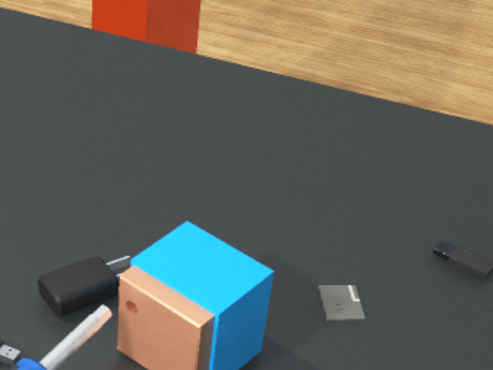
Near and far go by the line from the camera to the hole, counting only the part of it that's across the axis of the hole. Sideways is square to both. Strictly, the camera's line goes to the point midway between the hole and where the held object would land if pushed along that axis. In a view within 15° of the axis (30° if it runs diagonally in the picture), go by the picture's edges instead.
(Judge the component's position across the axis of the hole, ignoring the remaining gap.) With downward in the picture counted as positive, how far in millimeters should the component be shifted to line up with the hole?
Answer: +7.0 mm

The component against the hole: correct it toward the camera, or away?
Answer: toward the camera

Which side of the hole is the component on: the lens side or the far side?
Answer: the far side

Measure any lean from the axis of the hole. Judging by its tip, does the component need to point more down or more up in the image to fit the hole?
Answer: down
